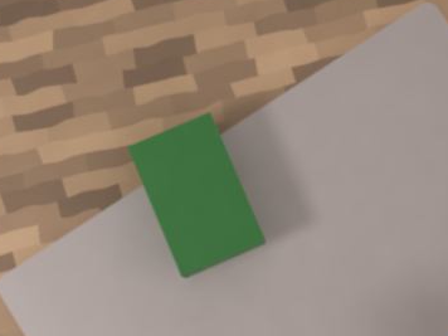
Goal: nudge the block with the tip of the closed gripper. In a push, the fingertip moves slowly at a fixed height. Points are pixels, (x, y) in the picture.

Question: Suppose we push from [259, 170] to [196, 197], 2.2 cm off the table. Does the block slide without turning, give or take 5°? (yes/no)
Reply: yes
